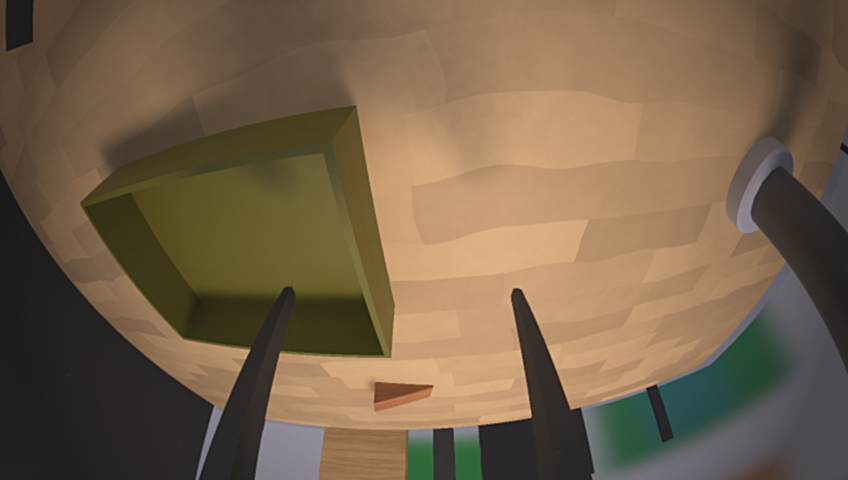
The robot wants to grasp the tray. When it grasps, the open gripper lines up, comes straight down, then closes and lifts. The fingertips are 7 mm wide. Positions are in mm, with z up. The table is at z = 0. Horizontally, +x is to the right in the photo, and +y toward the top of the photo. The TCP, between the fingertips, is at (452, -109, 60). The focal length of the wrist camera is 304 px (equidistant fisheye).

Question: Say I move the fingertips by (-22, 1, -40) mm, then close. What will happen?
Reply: It's held firmly, and lifts cleanly.
